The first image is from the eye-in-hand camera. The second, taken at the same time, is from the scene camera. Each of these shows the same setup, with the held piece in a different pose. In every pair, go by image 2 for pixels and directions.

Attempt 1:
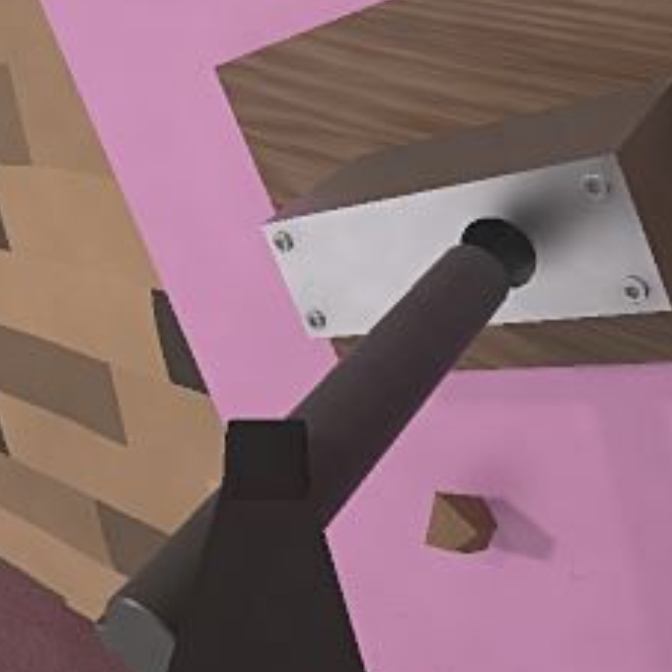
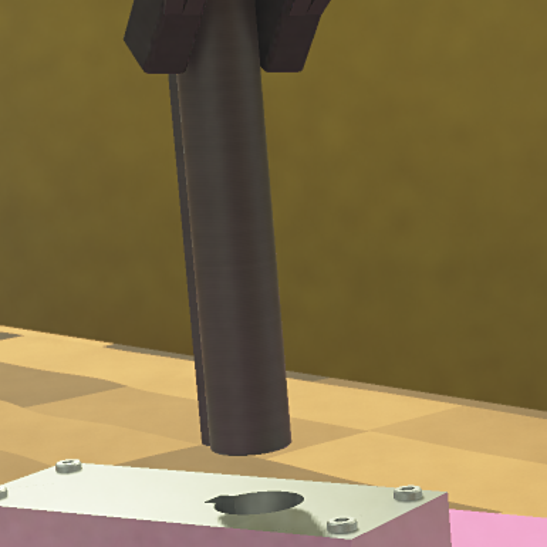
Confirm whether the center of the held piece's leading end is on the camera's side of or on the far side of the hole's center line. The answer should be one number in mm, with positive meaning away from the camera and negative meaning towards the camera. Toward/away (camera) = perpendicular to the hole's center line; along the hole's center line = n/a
0

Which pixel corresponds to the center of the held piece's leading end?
(251, 446)

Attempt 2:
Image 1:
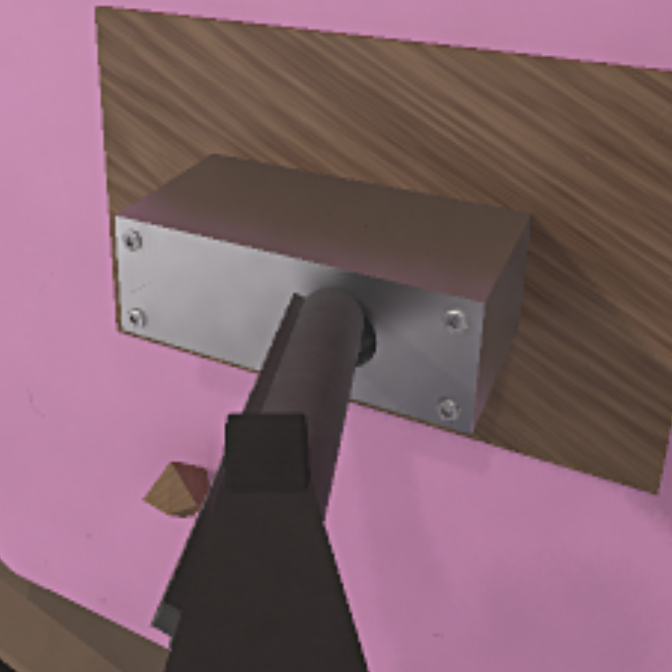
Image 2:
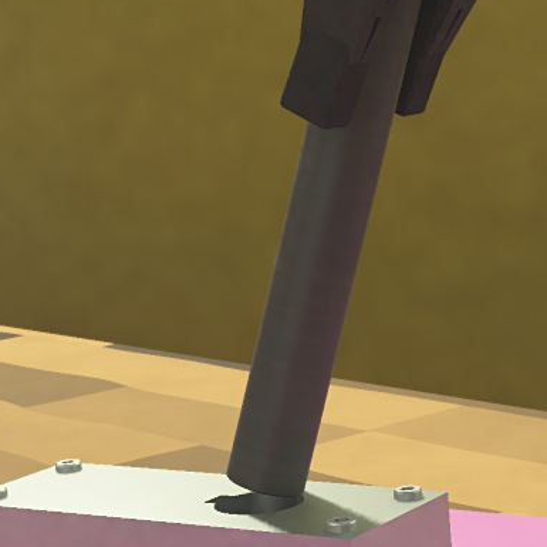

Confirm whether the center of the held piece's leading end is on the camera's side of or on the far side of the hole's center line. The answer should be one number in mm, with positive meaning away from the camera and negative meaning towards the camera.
5

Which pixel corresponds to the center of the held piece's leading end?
(264, 483)

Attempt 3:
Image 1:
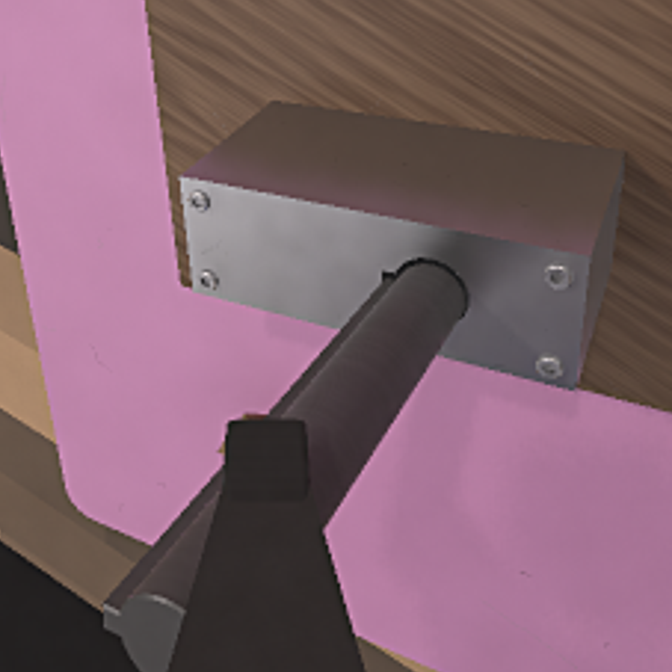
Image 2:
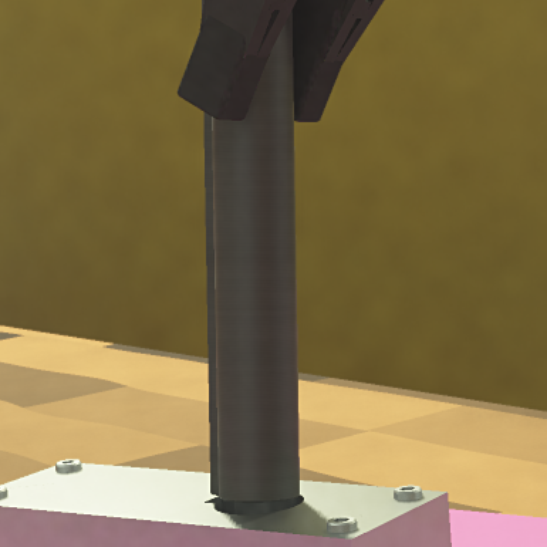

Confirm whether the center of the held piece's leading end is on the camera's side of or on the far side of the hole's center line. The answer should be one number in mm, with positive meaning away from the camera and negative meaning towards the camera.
0

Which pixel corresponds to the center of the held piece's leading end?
(259, 497)

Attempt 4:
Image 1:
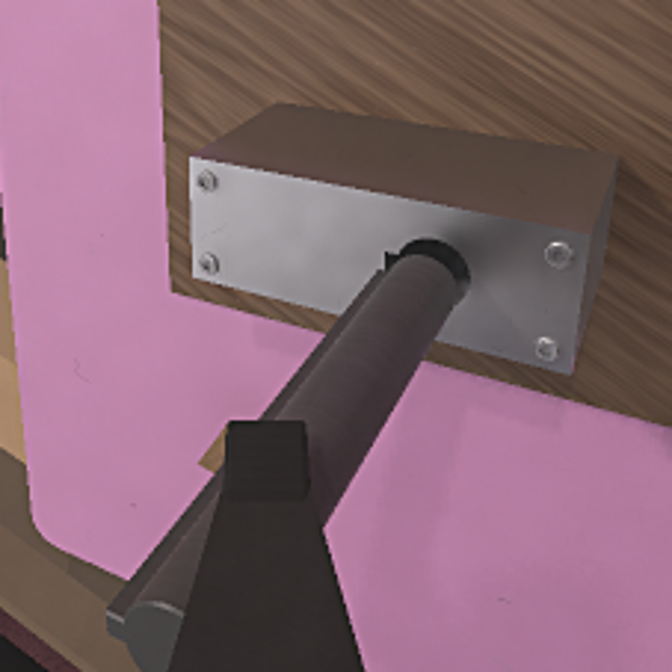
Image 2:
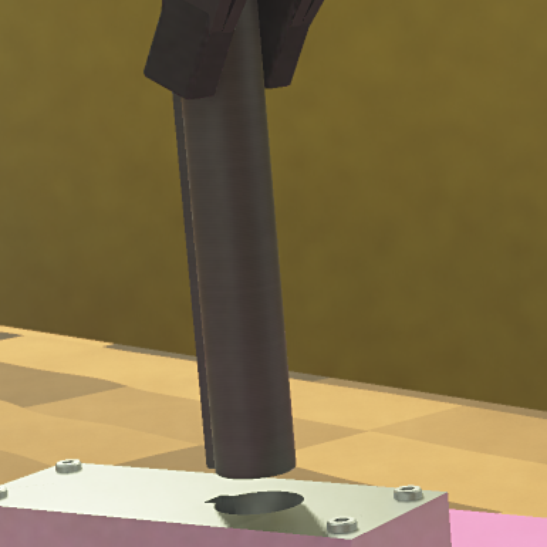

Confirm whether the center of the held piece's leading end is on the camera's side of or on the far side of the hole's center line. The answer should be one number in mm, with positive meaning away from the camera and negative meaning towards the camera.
0

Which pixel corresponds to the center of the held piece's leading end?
(256, 469)

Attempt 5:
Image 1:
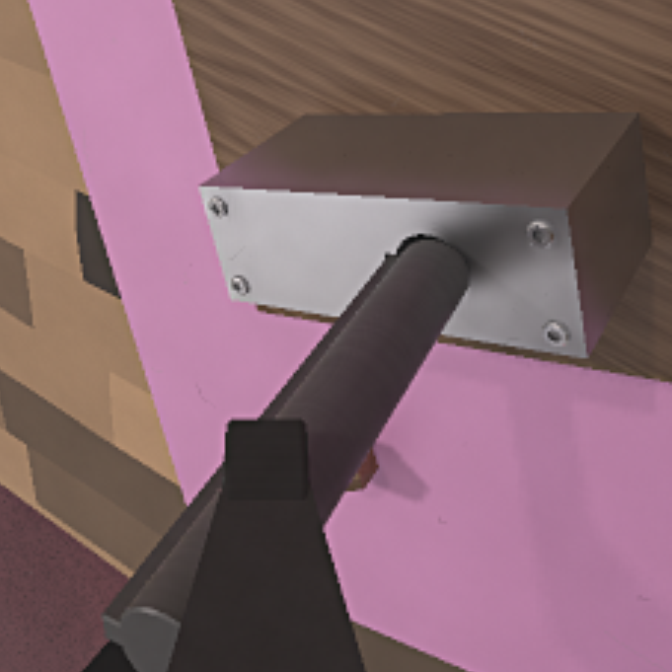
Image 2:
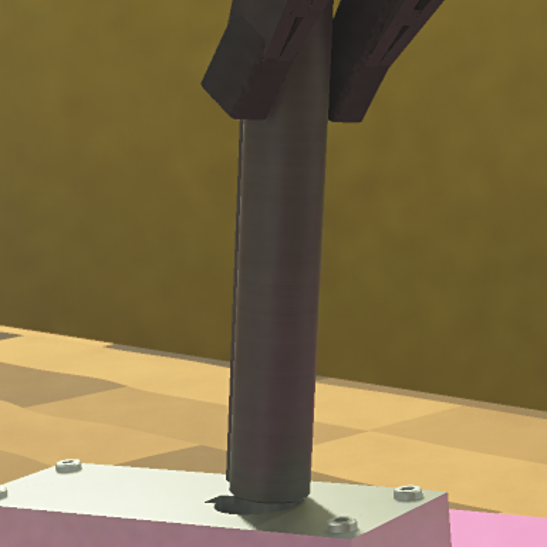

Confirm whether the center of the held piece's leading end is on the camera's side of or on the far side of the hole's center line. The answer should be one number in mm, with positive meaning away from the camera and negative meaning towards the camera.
0

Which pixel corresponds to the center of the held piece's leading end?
(269, 492)

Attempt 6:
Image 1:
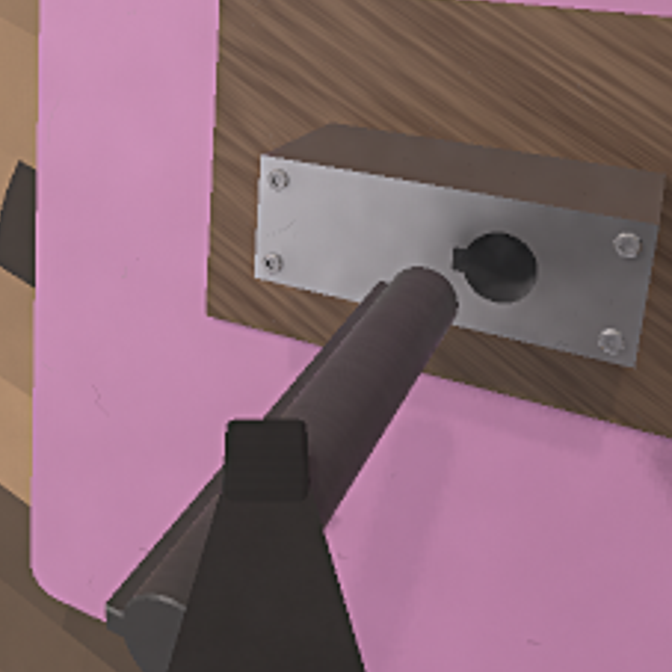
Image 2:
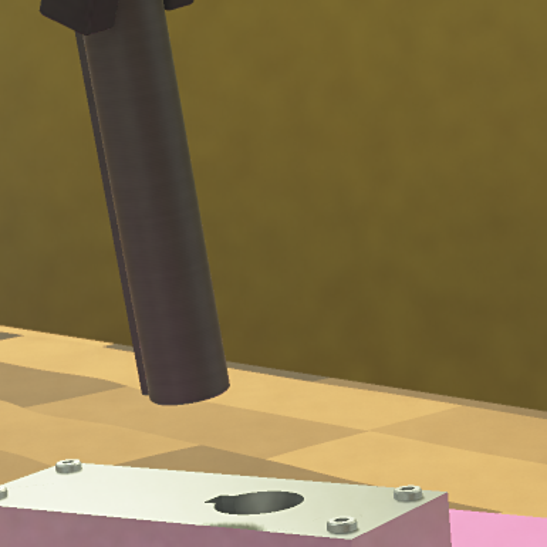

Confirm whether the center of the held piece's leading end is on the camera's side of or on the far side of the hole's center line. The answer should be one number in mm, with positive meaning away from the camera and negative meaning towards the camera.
5

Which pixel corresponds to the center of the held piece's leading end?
(190, 393)
